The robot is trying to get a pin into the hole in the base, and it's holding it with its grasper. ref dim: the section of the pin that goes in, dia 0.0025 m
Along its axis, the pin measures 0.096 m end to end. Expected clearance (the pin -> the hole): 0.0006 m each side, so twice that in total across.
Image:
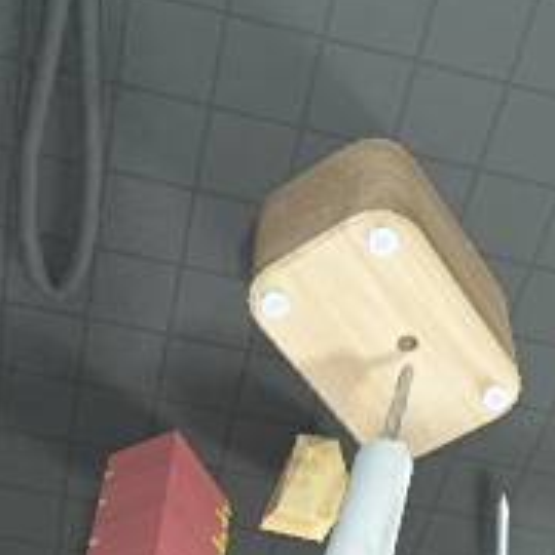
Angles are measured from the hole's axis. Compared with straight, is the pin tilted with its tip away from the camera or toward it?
It's tilted with its tip away from the camera.

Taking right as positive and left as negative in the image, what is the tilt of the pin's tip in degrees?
7°

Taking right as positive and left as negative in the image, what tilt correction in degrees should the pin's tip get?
-7°

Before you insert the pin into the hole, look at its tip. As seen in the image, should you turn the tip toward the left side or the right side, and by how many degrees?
The left side, 7 degrees
